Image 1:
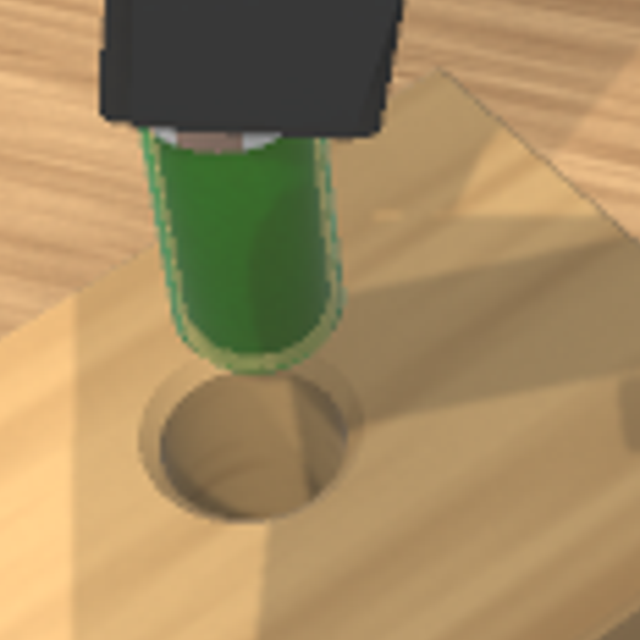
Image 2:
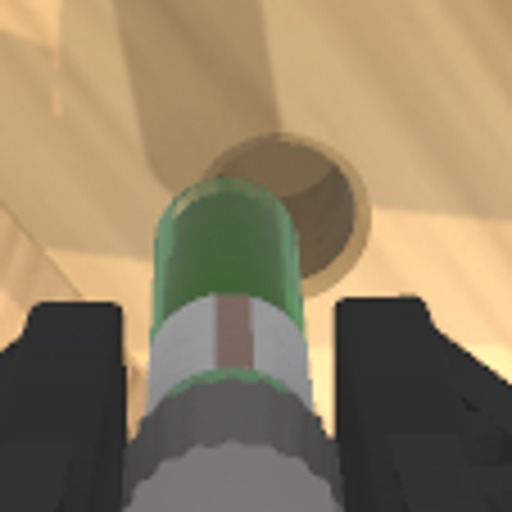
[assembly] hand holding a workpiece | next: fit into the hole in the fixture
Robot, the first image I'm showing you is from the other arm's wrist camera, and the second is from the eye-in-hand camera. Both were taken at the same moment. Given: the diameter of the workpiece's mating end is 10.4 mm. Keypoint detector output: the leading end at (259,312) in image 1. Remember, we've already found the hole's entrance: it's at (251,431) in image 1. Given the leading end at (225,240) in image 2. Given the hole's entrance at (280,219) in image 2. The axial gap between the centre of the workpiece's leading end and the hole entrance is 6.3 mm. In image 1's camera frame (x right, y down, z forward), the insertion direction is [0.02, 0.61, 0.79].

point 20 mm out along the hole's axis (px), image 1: (219,218)
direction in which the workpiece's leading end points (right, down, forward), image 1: [0.02, 0.61, 0.79]
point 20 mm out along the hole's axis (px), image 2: (289,336)
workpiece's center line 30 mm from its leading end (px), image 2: (230,440)
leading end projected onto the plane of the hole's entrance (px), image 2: (225,206)
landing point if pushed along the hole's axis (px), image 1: (268,375)

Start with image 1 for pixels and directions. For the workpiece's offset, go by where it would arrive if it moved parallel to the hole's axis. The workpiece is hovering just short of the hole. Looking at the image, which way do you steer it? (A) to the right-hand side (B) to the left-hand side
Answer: B

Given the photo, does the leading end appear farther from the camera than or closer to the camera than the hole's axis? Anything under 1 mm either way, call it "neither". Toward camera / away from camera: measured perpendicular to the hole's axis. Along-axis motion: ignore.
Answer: farther

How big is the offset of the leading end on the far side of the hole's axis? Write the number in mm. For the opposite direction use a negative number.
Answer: 4

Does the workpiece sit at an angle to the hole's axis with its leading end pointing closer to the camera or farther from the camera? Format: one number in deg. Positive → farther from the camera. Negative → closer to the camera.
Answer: 0

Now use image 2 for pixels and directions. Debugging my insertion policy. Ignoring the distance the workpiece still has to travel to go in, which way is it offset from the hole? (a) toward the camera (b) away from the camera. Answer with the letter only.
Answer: a

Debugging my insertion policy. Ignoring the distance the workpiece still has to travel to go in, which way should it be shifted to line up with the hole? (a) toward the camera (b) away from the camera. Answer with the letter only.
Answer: b

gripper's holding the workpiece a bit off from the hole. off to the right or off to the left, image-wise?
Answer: to the left

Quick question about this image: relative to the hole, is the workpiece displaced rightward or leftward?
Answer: It's displaced leftward.
